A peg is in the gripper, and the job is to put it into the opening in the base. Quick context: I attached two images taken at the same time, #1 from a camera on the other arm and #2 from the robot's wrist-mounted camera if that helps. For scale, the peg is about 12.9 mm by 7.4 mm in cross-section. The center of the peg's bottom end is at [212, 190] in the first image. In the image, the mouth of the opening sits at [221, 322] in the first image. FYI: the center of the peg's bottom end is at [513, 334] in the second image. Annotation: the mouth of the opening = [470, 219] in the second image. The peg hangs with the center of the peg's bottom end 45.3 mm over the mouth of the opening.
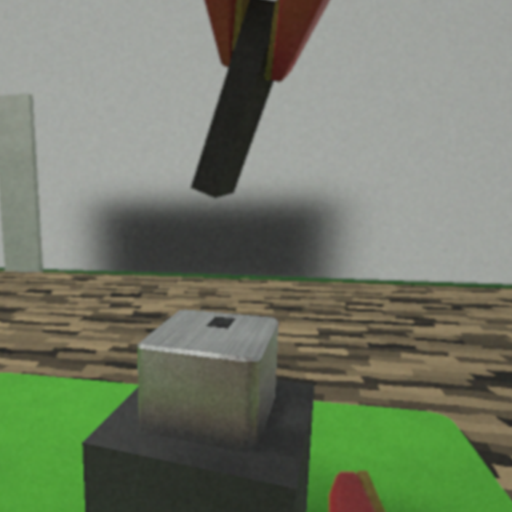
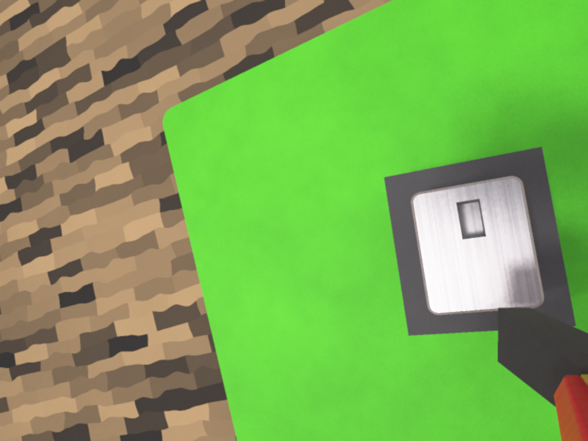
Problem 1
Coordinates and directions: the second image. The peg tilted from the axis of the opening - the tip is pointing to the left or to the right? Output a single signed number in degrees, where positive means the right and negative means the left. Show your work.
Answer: Tip at [513, 334]
20 mm back along its center line: [566, 366]
If it were straight, that would be at [525, 356]
The difference has a component of 42.4 px to the right
At about 6.01 px/mm, that's 42.4 / 6.01 = 7.1 mm
Its rear end leans asin(7.1 / 20) = 21° that way, so its tip points to the left
Final answer: -21

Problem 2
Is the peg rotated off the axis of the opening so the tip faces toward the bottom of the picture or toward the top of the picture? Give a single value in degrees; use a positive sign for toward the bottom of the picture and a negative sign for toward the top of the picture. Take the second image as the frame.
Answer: -4

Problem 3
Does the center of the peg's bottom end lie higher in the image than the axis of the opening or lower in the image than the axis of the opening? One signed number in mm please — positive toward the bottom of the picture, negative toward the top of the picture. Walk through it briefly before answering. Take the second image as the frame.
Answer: Tip at [513, 334], opening at [470, 219]
Gap along the axis ≈ 45.3 mm
Pushed straight in, it lands at [498, 305]
Its miss has a component of 86.0 px toward the bottom of the picture
Scale that way ≈ 2.94 px/mm
Offset = 86.0 / 2.94 = 29.3 mm
Final answer: 29.3

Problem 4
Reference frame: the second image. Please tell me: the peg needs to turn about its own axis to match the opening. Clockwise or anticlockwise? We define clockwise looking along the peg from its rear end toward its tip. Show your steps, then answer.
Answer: Across its tip, its midline runs from [513, 361] to [513, 307]
Matched to the opening, that would run from [517, 361] to [509, 307]
So it's rolled about 8° clockwise
Final answer: anticlockwise
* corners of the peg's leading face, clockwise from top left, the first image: [190, 188], [210, 183], [234, 193], [215, 198]
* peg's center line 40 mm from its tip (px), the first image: [267, 26]
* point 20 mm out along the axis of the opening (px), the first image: [222, 264]
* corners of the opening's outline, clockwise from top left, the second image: [456, 202], [479, 198], [486, 236], [462, 239]
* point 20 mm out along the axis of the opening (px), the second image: [472, 216]
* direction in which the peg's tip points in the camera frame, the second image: [0.02, -0.03, 1.00]
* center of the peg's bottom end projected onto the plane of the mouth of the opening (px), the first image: [210, 351]
